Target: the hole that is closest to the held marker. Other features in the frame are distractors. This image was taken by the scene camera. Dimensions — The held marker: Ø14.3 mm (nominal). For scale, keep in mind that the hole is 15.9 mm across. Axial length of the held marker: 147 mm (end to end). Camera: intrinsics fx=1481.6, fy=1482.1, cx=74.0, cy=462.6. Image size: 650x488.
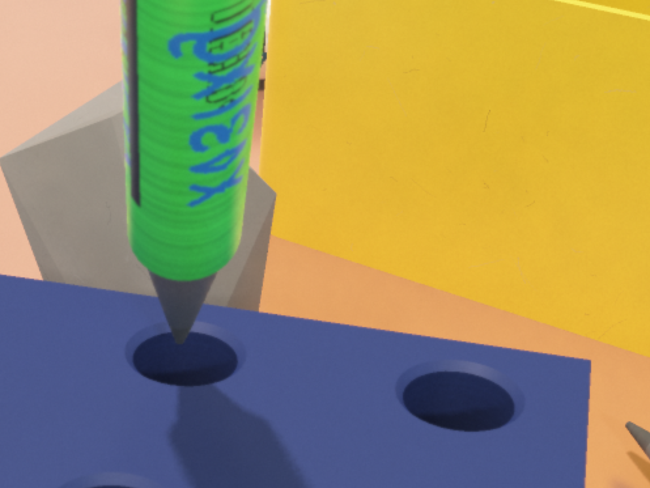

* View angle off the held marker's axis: 25 degrees
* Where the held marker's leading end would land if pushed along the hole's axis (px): (178, 369)
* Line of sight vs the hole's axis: 57 degrees
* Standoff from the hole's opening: 5.1 mm
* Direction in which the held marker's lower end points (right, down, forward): [0.05, 0.34, 0.94]
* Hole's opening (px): (185, 352)
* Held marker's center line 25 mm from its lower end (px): (183, 260)
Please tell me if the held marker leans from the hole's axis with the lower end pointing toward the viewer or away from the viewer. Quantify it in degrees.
Away, 33 degrees
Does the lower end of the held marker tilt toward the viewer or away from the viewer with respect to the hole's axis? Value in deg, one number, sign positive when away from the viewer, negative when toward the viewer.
33
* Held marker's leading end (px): (179, 339)
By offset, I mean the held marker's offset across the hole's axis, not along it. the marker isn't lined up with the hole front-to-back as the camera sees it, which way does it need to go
back, away from the camera
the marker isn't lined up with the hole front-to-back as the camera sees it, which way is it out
forward, toward the camera
